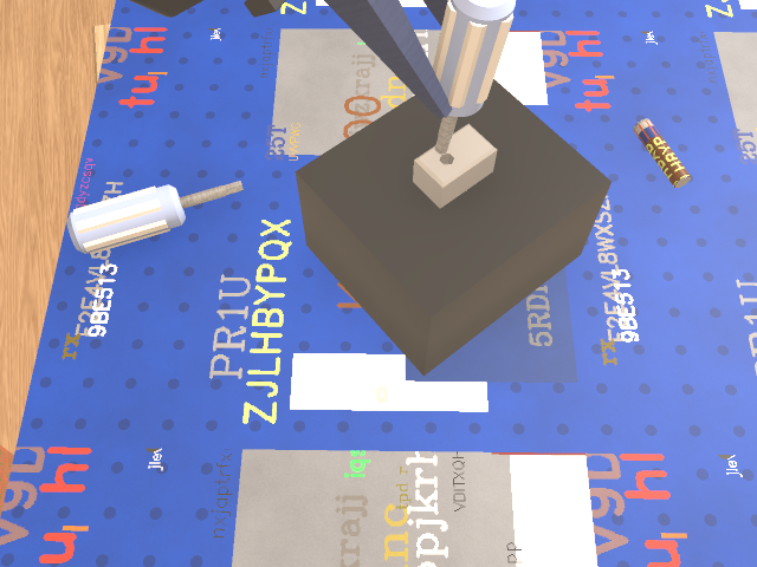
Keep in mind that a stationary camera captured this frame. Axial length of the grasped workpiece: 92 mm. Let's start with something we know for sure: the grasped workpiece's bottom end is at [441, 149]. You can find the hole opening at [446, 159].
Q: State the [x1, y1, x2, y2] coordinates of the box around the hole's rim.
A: [439, 153, 454, 164]
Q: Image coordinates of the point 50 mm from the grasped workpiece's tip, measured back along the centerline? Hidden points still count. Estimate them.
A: [462, 72]
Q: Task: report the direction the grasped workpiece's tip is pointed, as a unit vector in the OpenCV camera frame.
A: [-0.10, 0.45, 0.89]
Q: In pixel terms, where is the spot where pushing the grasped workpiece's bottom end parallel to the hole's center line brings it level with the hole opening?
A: [440, 154]
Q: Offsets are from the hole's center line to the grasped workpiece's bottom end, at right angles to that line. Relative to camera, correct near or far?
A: Near
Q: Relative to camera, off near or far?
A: Far
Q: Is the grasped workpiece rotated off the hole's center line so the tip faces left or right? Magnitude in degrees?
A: Left, 6 deg
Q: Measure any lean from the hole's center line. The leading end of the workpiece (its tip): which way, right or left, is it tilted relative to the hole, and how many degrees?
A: Left, 6°
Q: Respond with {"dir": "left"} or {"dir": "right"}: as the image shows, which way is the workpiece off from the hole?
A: {"dir": "left"}
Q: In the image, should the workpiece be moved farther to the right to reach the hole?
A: Yes
